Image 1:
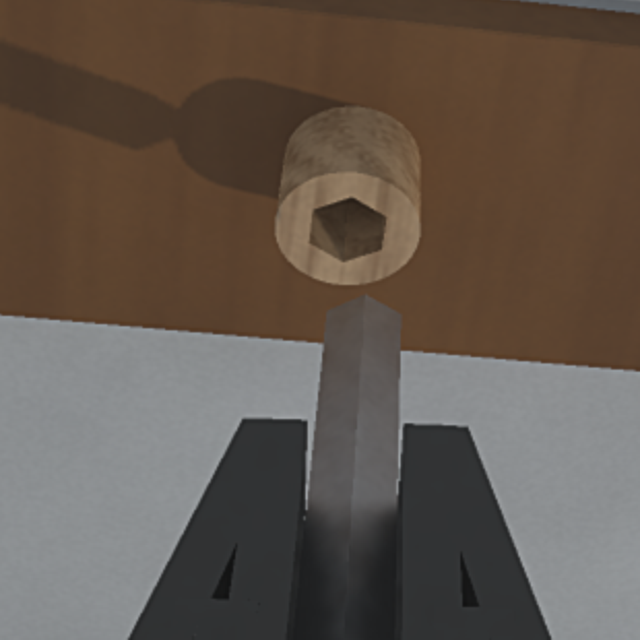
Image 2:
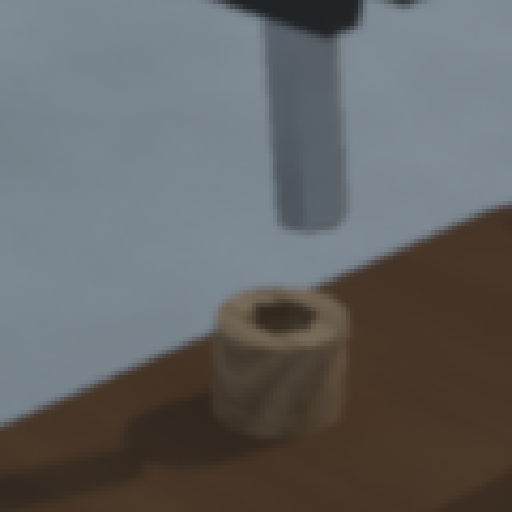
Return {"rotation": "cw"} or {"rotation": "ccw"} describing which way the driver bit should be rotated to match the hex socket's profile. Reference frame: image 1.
{"rotation": "cw"}
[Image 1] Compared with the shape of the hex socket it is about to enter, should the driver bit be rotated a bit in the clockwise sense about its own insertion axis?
Yes
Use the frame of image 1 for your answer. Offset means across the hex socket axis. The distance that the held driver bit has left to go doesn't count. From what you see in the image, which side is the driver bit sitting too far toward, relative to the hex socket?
The right
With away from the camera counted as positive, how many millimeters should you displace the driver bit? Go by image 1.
-1.7 mm
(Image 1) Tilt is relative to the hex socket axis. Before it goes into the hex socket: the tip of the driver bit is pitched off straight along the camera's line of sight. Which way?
Away from the lens
